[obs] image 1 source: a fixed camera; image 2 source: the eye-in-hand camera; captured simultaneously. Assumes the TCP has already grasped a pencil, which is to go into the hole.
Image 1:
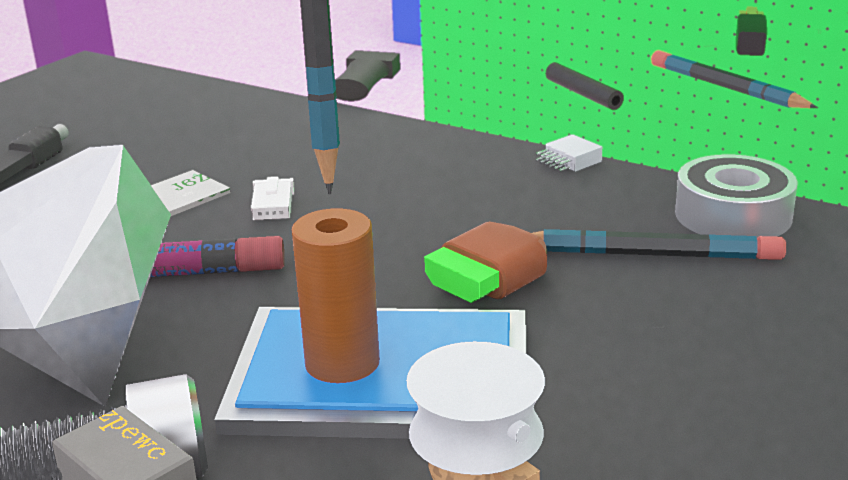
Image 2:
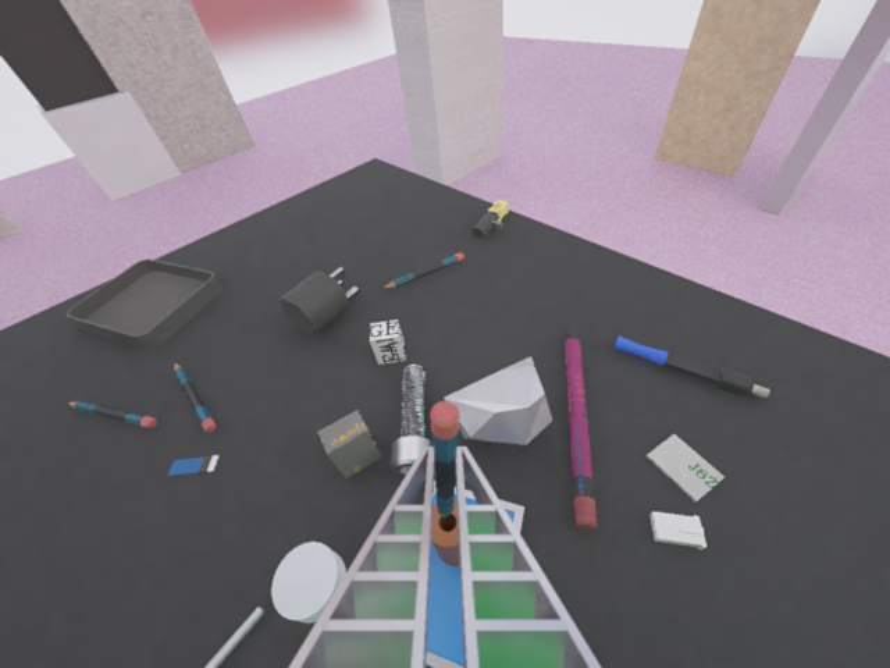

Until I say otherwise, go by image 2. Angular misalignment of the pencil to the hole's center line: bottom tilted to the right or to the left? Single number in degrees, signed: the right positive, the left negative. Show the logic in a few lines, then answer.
Bottom at (444, 516)
50 mm back along its center line: (444, 471)
If it were straight, that would be at (429, 469)
The difference has a component of 13.9 px to the right
At about 3.07 px/mm, that's 13.9 / 3.07 = 4.5 mm
Its rear end leans asin(4.5 / 50) = 5° that way, so its bottom points to the left
Answer: -5

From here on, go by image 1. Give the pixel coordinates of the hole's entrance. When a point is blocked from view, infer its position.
(331, 225)

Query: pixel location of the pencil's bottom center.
(329, 193)

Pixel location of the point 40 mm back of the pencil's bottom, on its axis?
(317, 33)

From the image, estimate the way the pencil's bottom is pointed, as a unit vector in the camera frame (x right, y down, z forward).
[0.04, 0.93, 0.37]

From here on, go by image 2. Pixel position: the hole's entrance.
(447, 521)

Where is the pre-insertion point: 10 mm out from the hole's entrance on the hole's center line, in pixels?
(445, 515)

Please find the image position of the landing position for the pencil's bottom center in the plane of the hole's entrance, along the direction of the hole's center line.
(446, 522)

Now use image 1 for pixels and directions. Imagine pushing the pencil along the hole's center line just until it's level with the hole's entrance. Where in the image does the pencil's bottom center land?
(332, 226)
